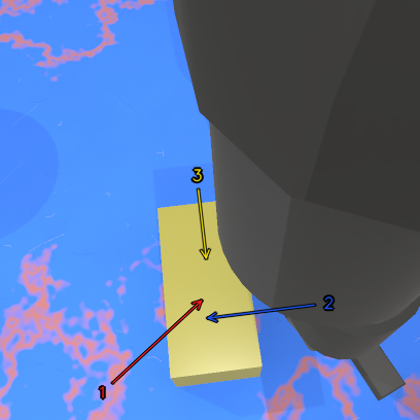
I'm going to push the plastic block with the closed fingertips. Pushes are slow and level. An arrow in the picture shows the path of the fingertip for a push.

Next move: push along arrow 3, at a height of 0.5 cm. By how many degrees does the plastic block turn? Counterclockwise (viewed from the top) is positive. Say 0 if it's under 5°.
0
